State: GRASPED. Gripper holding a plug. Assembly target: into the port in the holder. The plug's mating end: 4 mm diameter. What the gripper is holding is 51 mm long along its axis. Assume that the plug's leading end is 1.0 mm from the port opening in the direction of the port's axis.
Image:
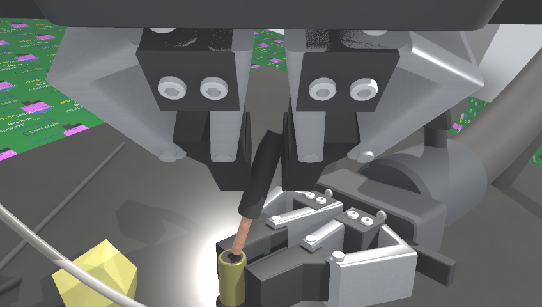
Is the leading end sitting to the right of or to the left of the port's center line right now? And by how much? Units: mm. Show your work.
Leading end at (235, 252), port at (232, 256)
Gap along the axis ≈ 1.0 mm
Pushed straight in, it lands at (235, 255)
Its miss has a component of 3.7 px to the right
Scale that way ≈ 2.58 px/mm
Offset = 3.7 / 2.58 = 1.4 mm
Final answer: 1.4 mm right
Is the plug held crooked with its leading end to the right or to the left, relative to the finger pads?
left
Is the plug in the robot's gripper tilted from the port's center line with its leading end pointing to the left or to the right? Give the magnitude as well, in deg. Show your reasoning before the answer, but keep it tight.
Leading end at (235, 252)
50 mm back along its center line: (274, 134)
If it were straight, that would be at (232, 127)
The difference has a component of 42.2 px to the right
At about 2.86 px/mm, that's 42.2 / 2.86 = 14.8 mm
Its rear end leans asin(14.8 / 50) = 17° that way, so its leading end points to the left
Final answer: 17° left
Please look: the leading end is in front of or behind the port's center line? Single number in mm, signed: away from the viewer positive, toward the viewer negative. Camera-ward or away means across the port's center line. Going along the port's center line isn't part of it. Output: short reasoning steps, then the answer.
Leading end at (235, 252), port at (232, 256)
Gap along the axis ≈ 1.0 mm
Pushed straight in, it lands at (235, 255)
Its miss has a component of 1.0 px away from the viewer
Scale that way ≈ 1.48 px/mm
Offset = 1.0 / 1.48 = 0.7 mm
Final answer: 0.7
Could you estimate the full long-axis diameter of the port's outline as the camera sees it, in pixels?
11
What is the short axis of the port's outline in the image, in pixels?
6
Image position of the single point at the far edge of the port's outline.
(232, 253)
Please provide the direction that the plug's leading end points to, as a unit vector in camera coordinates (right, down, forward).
[-0.30, 0.91, 0.27]
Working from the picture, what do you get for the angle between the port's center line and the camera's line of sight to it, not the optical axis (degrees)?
56
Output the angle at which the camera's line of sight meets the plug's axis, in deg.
57
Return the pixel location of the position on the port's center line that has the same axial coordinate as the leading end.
(232, 254)
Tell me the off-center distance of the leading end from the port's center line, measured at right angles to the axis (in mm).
1.6
